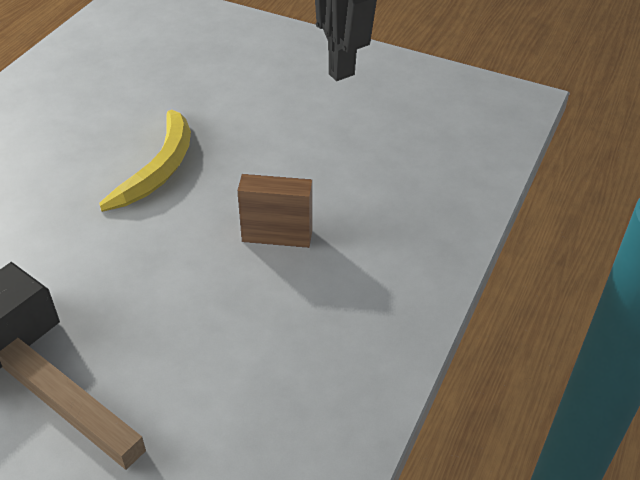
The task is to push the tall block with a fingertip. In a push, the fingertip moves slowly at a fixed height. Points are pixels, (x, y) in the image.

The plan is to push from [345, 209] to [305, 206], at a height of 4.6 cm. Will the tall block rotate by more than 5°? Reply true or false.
false

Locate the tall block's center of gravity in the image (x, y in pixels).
[276, 211]
